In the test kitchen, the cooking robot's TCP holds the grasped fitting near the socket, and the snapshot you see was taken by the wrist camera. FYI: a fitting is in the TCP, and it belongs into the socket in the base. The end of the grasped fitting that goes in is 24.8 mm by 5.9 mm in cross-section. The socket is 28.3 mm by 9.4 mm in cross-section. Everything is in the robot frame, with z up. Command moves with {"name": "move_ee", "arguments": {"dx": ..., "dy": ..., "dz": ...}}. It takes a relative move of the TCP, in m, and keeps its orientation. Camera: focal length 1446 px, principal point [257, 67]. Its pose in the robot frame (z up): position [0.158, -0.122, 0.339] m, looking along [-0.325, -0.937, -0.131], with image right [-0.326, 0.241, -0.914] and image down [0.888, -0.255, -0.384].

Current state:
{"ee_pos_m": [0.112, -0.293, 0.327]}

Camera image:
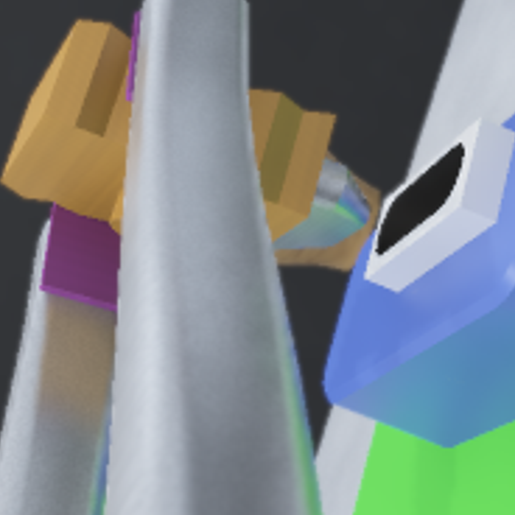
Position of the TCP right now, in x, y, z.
[0.112, -0.293, 0.327]
